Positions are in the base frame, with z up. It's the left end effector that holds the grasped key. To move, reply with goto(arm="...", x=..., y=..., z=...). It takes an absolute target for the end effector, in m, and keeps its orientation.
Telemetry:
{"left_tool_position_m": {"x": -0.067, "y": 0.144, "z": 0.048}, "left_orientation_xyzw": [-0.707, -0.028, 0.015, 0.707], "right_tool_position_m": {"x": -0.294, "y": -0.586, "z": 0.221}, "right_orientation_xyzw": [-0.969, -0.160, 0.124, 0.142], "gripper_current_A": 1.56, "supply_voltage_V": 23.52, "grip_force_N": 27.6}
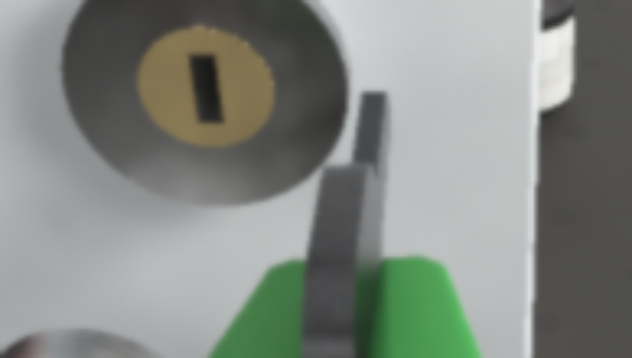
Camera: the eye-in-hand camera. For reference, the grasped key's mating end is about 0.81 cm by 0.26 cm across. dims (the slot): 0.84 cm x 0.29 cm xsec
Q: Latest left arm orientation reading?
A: [-0.707, -0.028, 0.015, 0.707]
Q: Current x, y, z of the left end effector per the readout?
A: {"x": -0.067, "y": 0.144, "z": 0.048}
